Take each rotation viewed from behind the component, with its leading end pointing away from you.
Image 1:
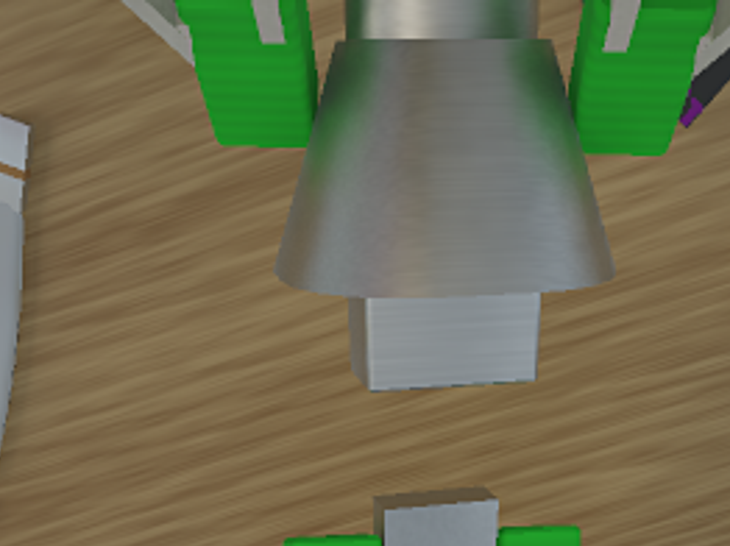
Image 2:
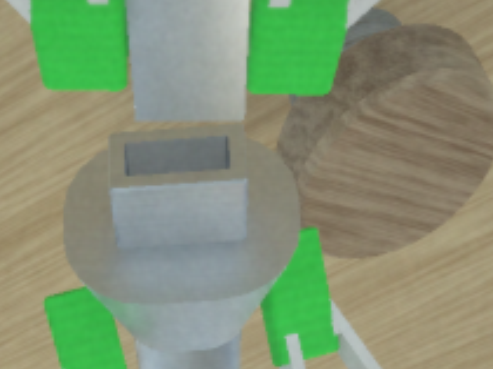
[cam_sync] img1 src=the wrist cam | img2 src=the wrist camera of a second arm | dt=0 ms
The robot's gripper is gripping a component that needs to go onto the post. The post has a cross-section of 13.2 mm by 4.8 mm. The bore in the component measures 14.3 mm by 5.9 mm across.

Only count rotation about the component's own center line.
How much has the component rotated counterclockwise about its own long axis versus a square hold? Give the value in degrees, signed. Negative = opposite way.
15
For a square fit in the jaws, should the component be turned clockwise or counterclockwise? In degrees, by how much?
Clockwise, 15 degrees
